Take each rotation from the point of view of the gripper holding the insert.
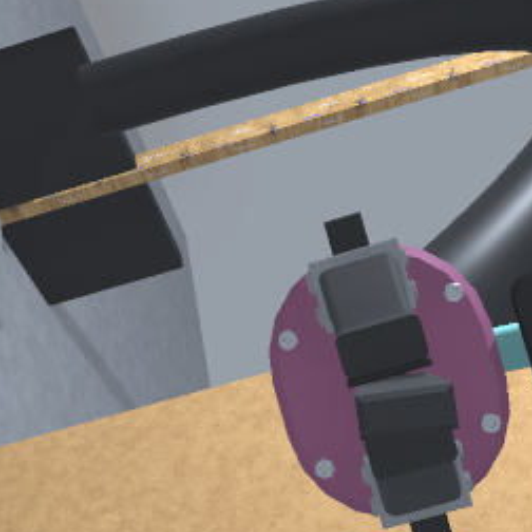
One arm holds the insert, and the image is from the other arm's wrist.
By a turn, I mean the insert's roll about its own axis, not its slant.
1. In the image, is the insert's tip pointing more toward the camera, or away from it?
toward

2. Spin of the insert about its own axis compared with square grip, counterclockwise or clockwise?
counterclockwise

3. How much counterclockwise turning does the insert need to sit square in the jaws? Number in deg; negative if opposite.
-8
